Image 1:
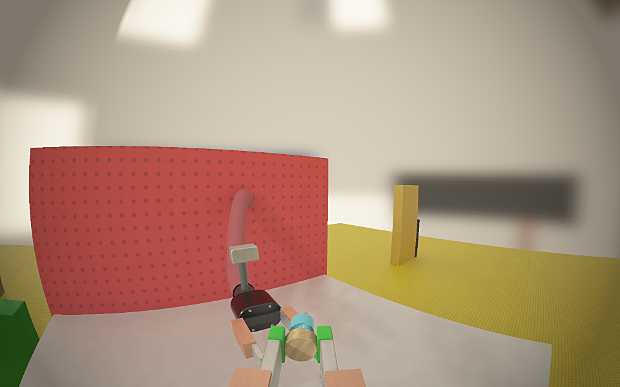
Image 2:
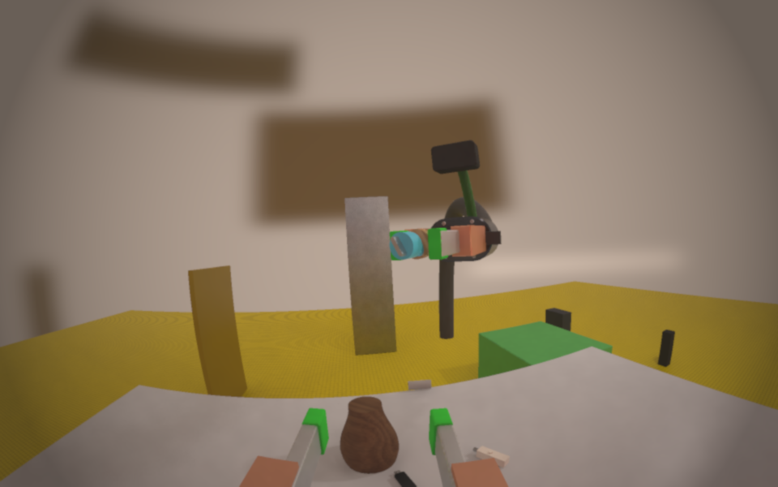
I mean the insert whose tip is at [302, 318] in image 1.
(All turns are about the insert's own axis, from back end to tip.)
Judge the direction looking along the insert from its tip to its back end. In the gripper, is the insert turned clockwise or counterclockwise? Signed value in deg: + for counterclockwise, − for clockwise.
28
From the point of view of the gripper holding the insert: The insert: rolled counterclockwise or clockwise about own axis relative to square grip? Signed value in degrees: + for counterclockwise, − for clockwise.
-28
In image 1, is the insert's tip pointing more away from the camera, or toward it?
Away
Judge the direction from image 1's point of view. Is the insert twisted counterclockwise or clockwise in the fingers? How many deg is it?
Clockwise, 28 deg
